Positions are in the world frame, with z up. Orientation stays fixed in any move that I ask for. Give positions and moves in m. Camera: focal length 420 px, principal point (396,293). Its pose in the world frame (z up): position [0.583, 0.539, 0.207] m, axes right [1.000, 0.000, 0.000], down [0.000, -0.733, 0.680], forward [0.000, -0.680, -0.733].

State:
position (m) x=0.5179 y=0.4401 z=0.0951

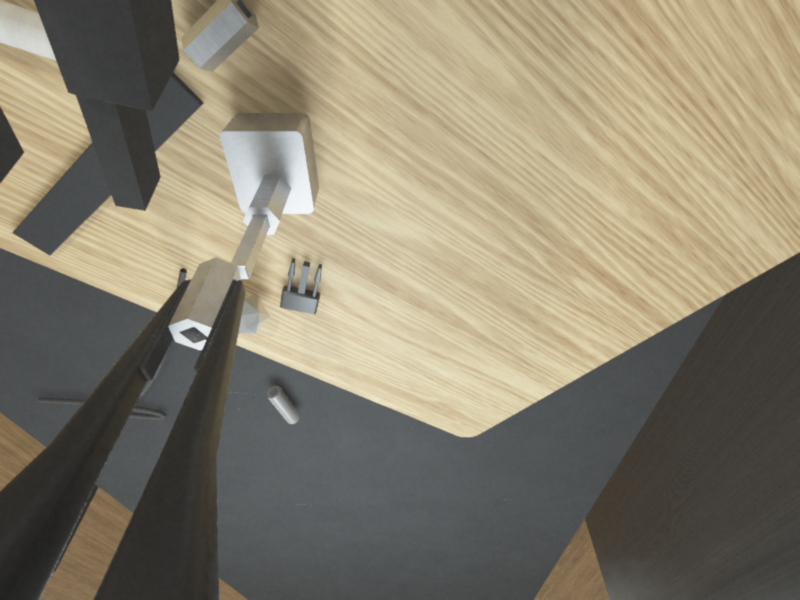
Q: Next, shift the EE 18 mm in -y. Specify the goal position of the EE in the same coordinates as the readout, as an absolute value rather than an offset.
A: x=0.5179 y=0.4221 z=0.0951
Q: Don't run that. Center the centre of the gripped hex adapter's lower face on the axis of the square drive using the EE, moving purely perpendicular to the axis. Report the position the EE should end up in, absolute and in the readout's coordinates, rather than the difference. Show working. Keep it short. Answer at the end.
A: Now at x=0.5179 y=0.4401 z=0.0951
Move by x=0.0058 y=-0.0015 z=0.0000
x: 0.5179 + 0.0058 = 0.5237
y: 0.4401 - 0.0015 = 0.4386
z: 0.0951 + 0.0000 = 0.0951
Final answer: x=0.5237 y=0.4386 z=0.0951
